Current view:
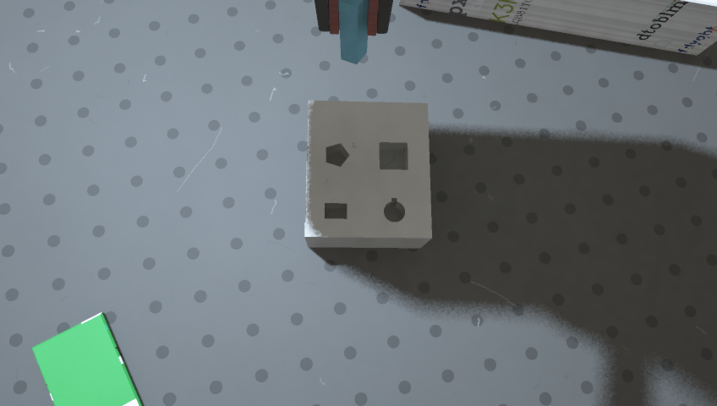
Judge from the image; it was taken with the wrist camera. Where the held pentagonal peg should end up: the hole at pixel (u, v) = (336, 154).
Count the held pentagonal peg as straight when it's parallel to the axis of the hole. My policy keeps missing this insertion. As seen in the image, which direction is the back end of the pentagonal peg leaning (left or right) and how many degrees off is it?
Left, 2 degrees

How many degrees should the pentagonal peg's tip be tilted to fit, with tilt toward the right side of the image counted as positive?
-2°

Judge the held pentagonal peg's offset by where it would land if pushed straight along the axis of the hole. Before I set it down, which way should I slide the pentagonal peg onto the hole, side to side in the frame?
Left

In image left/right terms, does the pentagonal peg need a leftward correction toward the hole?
Yes

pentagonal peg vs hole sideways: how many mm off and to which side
3.6 mm, right

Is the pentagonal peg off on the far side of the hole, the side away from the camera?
Yes

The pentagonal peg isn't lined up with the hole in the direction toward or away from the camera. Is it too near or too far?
Too far

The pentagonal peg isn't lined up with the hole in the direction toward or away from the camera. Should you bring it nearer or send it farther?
Nearer
